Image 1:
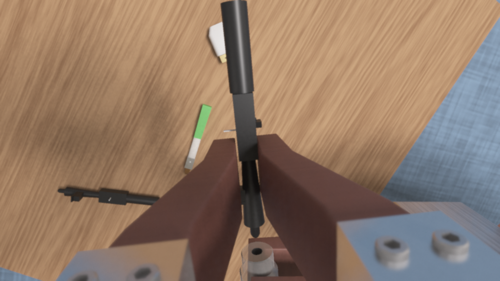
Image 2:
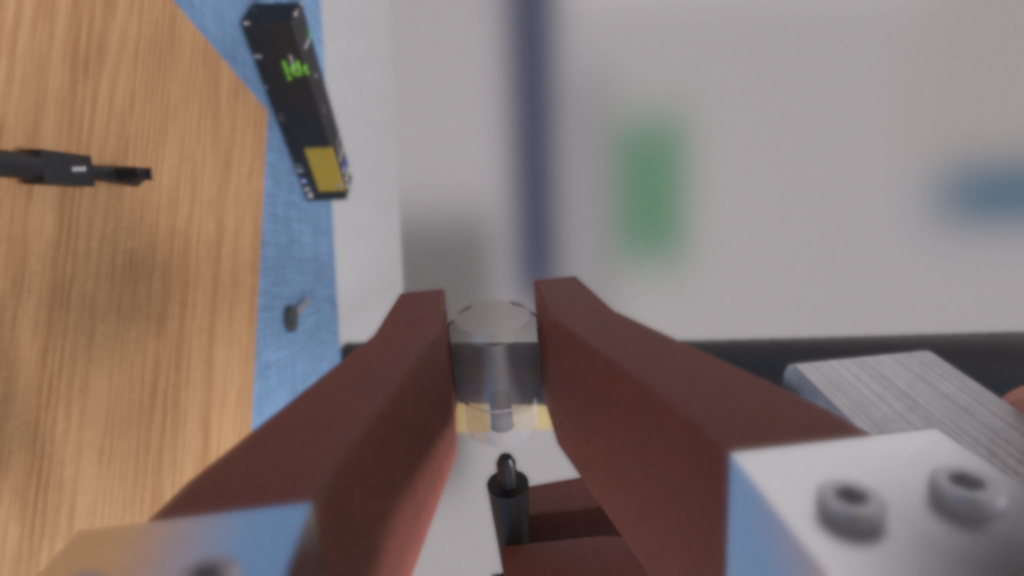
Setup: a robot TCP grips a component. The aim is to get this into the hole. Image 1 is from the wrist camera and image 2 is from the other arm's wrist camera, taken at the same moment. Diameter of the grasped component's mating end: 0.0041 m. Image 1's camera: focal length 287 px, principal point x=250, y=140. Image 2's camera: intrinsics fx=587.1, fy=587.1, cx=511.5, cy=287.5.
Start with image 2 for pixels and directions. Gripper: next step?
It's lined up and straight, so slide it straight in.
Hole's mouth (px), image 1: x=257, y=251
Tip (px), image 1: x=255, y=236
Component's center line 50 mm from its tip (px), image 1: x=244, y=119
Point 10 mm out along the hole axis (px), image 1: x=255, y=231
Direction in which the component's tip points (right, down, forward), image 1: [0.09, 0.95, 0.29]
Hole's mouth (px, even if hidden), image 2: x=502, y=425
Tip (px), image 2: x=505, y=456
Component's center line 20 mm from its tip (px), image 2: x=512, y=531
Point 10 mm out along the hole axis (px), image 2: x=506, y=466
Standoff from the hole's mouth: 7.7 mm
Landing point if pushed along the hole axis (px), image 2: x=502, y=425
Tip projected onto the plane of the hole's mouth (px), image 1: x=257, y=251
